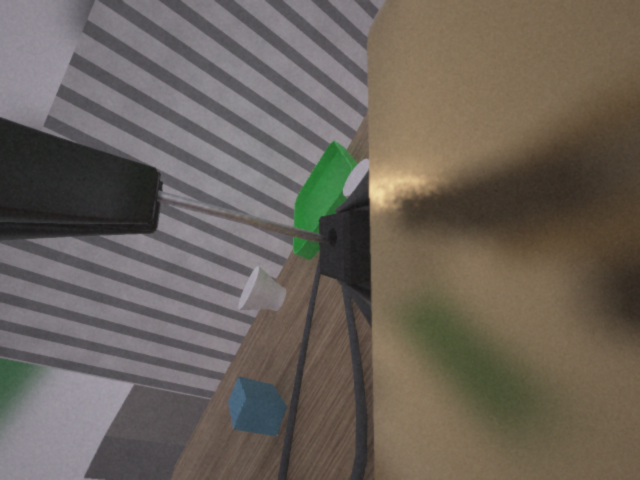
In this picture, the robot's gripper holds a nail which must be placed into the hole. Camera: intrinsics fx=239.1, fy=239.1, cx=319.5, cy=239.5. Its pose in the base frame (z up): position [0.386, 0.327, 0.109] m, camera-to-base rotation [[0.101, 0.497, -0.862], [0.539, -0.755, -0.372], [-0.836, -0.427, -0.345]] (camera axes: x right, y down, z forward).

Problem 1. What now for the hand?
Swing the nail's back end 15° down in the image and 3° toward the camera, pivoting on its leading end. Move the nail 1.3 mm up in the image. Then slide it straight in.
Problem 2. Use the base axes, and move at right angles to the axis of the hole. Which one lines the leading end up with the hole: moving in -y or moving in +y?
+y
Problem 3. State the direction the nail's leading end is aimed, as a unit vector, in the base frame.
[-0.09, 0.18, -0.98]
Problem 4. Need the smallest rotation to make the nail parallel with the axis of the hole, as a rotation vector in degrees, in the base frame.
[11, 11, 1]
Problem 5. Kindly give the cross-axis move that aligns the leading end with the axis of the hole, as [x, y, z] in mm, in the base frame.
[-0.9, 0.7, 0.6]
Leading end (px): (330, 241)
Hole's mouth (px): (332, 237)
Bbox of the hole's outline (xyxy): [328, 228, 336, 246]
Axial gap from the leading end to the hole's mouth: 0.8 mm
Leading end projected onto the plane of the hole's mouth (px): (332, 241)
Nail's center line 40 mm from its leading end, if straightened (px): (190, 246)
